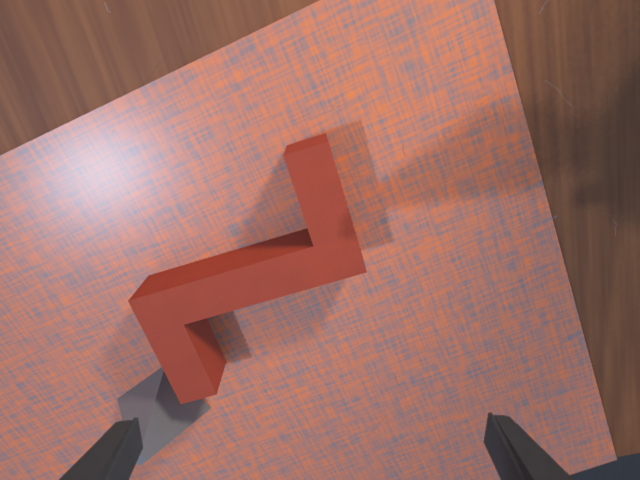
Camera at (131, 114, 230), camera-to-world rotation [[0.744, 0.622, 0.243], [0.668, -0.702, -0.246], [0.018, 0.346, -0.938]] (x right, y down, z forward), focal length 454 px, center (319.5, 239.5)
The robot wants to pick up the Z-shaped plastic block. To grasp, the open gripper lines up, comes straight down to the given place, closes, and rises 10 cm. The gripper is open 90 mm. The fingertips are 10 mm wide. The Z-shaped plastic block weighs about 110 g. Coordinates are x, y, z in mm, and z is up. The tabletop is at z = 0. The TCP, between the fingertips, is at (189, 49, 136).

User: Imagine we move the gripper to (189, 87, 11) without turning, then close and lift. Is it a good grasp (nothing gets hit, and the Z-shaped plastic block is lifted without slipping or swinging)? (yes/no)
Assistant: yes

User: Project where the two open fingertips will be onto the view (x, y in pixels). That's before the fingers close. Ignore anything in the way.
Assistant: (273, 199) and (453, 198)

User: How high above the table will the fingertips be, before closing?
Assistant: 11 mm

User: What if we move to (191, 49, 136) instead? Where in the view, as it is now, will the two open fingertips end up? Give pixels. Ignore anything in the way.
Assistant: (145, 435) and (489, 430)

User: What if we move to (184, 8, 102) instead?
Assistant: (94, 422) and (351, 418)
